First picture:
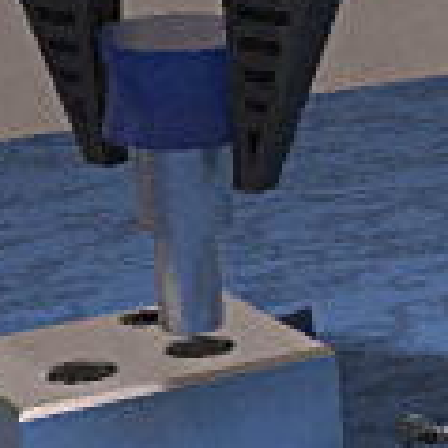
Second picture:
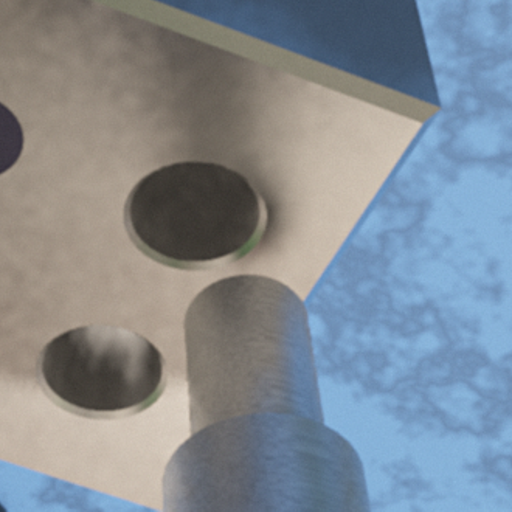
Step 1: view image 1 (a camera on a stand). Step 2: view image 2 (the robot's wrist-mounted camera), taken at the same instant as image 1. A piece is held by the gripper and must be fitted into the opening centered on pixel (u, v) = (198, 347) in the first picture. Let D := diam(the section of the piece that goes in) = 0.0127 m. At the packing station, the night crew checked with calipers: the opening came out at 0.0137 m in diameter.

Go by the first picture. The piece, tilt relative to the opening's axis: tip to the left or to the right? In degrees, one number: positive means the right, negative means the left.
-2
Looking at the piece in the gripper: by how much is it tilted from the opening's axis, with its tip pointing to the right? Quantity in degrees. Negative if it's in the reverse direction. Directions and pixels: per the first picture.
-2
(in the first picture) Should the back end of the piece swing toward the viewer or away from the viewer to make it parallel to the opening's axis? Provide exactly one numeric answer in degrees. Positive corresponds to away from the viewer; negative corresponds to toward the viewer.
+2
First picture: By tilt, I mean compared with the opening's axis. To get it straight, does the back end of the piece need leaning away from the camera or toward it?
Away from the camera
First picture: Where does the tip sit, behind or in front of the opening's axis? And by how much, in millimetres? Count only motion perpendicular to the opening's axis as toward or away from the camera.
8.8 mm in front
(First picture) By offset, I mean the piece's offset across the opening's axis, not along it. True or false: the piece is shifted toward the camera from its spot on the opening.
True
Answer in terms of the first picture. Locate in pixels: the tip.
[191, 325]
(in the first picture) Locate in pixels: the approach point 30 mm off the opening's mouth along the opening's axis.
[187, 203]
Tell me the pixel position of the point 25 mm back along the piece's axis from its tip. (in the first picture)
[185, 205]
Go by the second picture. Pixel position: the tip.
[245, 318]
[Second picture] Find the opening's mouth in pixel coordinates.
[194, 217]
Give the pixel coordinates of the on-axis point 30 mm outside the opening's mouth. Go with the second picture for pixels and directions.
[196, 443]
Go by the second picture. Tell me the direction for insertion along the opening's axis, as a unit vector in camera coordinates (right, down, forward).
[0.05, -0.52, 0.85]
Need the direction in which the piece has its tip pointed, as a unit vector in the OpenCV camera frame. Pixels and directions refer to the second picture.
[0.01, -0.52, 0.85]
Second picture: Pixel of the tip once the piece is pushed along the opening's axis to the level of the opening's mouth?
[243, 269]
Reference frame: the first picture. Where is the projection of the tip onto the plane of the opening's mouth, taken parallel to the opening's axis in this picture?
[194, 360]
